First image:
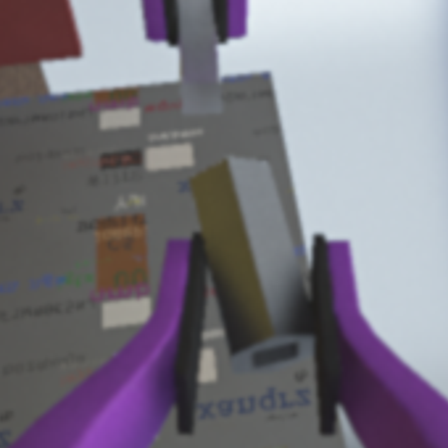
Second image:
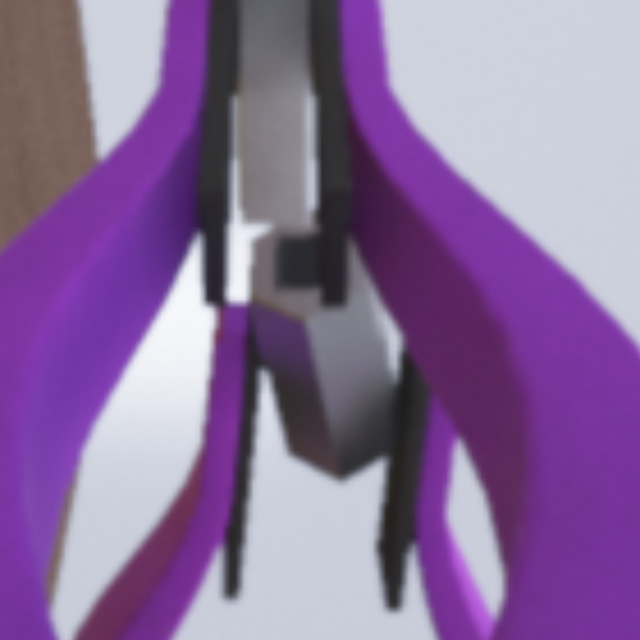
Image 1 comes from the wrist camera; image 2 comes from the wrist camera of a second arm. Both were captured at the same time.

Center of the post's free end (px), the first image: (201, 98)
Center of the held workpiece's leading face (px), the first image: (229, 181)
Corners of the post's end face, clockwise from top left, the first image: (180, 83), (221, 81), (222, 113), (182, 115)
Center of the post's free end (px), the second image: (274, 204)
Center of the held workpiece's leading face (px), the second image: (308, 261)
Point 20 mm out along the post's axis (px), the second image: (274, 367)
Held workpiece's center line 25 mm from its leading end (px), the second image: (338, 403)
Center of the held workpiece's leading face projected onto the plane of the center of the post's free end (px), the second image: (309, 162)
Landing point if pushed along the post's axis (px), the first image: (224, 127)
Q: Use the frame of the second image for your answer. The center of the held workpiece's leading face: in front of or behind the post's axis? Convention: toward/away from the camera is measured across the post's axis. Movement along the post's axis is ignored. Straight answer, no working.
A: Behind
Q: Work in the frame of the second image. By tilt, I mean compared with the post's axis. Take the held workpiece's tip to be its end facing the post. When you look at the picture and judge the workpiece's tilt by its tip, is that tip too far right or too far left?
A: The tip is too far left.
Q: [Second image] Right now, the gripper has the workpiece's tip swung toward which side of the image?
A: Left
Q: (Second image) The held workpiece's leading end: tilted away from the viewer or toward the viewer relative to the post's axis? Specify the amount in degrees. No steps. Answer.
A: Toward, 12°
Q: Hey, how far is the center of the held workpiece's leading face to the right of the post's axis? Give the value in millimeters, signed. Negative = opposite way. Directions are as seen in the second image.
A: +3.3
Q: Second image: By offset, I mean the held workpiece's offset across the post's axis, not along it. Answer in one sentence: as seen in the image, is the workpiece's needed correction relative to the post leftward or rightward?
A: Its needed correction is leftward.
